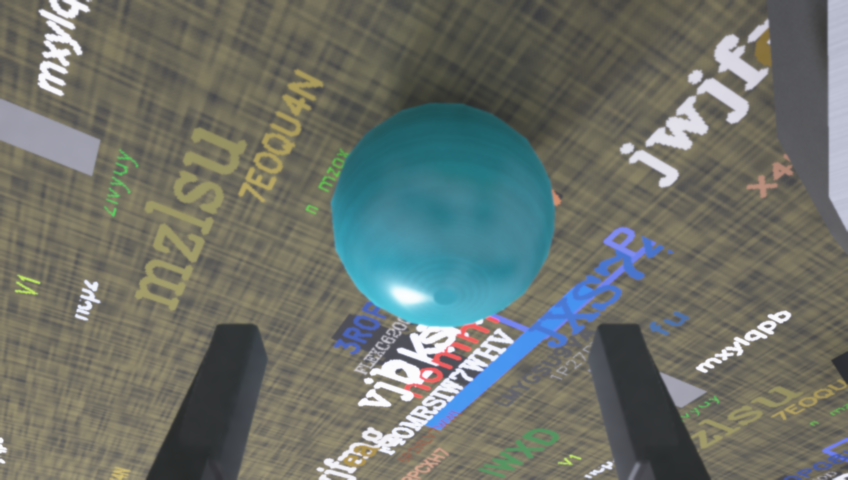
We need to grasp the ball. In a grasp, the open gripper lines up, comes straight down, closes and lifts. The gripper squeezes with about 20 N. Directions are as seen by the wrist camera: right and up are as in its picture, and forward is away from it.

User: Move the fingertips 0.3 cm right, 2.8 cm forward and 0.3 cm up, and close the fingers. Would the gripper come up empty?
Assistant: Yes

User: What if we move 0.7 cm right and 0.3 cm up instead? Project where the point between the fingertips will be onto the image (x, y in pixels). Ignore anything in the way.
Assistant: (457, 330)

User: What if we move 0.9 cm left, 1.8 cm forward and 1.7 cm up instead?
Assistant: (393, 264)

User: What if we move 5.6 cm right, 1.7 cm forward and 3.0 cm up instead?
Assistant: (645, 213)

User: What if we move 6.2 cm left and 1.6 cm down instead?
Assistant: (151, 412)

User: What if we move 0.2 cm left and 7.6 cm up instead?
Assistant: (419, 4)

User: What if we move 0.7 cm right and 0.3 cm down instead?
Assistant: (458, 354)
